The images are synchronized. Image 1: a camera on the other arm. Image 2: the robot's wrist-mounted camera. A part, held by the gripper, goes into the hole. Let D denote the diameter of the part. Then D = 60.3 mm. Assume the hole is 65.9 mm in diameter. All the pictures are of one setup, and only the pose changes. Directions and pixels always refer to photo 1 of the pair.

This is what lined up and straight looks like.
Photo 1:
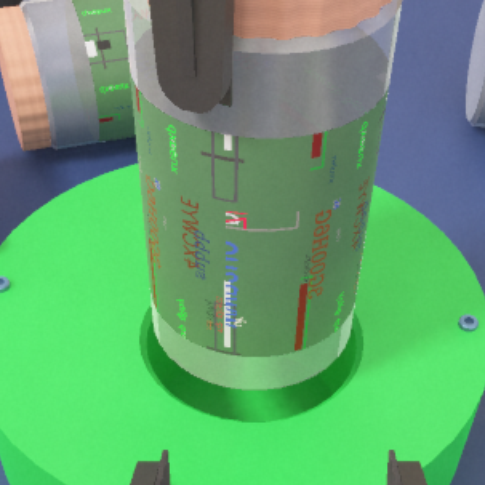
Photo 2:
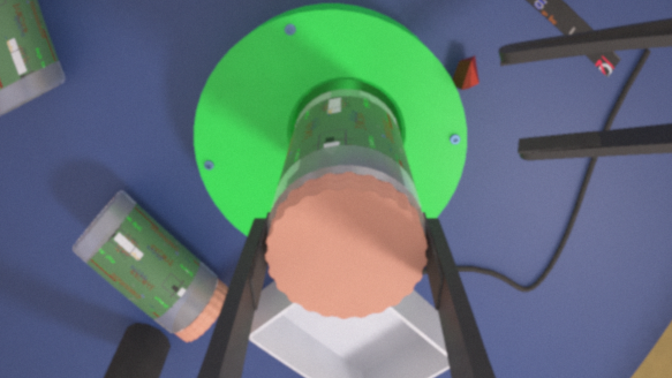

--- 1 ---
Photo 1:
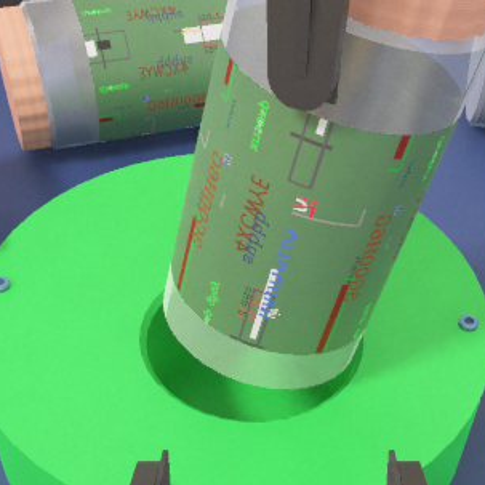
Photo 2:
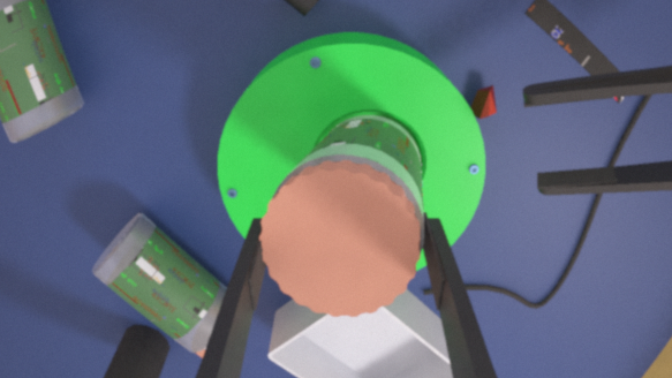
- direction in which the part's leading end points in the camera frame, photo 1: [-0.26, 0.65, 0.71]

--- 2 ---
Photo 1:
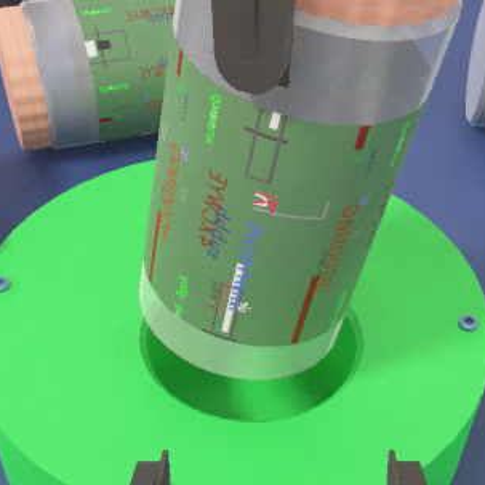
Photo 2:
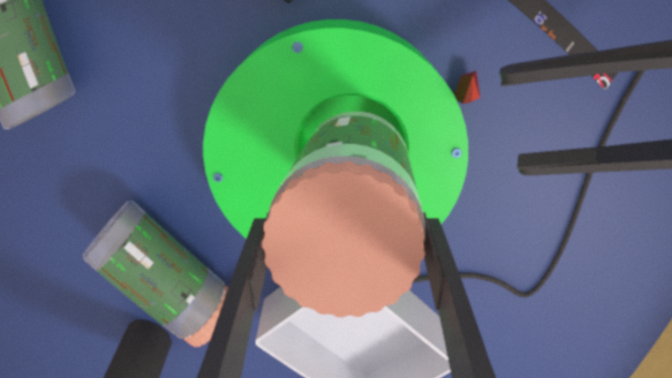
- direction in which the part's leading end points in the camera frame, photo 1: [-0.21, 0.61, 0.76]

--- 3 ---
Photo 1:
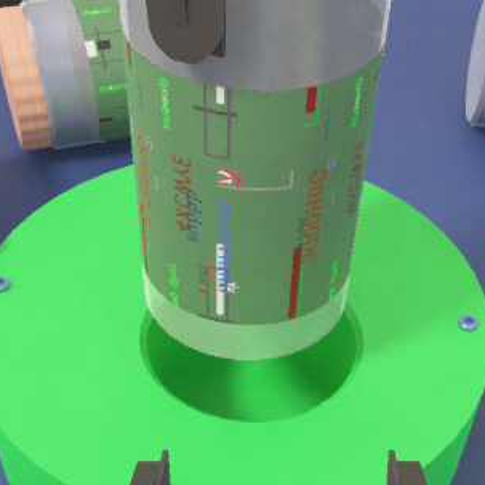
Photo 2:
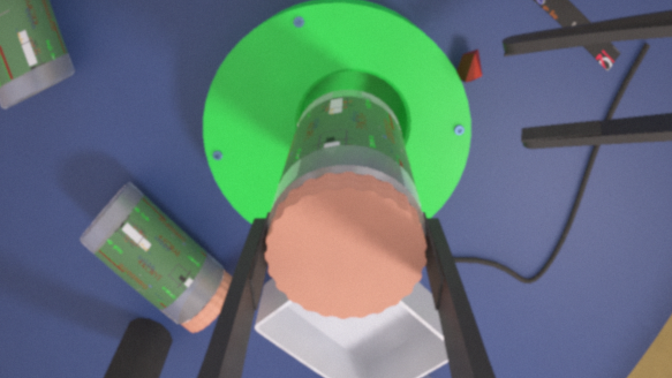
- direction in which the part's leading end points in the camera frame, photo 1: [-0.05, 0.62, 0.78]

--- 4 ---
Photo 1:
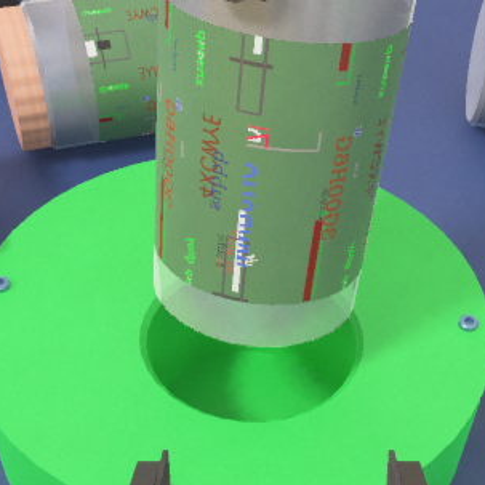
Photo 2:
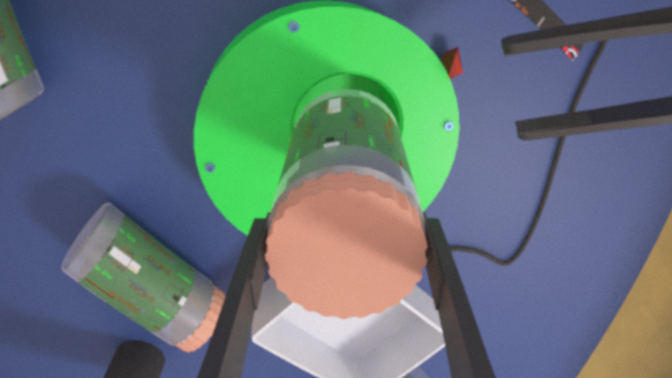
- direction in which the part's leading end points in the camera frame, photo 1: [-0.11, 0.73, 0.67]
